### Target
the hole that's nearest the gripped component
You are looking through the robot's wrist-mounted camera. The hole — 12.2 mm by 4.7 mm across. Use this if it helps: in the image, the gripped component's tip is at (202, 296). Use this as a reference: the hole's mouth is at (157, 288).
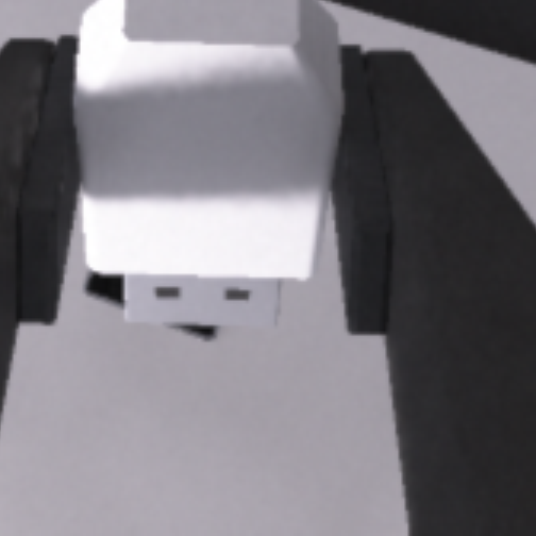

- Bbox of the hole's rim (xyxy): [84, 240, 228, 339]
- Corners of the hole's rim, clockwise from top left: (105, 240), (228, 286), (211, 339), (84, 290)
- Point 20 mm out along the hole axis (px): (157, 174)
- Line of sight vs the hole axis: 24.0°
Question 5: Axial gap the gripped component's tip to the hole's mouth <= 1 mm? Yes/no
No
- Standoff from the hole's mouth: 13.9 mm
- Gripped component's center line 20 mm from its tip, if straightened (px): (209, 166)
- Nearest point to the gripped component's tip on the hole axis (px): (157, 212)
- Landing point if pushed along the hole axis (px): (198, 370)
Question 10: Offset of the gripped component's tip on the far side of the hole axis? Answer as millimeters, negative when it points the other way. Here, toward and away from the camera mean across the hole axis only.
-6.7
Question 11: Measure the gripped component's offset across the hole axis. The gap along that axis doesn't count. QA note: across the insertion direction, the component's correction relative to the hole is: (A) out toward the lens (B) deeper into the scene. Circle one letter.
B
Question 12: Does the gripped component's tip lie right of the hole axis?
Yes
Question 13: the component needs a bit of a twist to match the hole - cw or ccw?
cw
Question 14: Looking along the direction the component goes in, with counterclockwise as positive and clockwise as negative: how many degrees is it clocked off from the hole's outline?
17.6°
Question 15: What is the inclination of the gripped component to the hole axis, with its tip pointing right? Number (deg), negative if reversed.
0.6
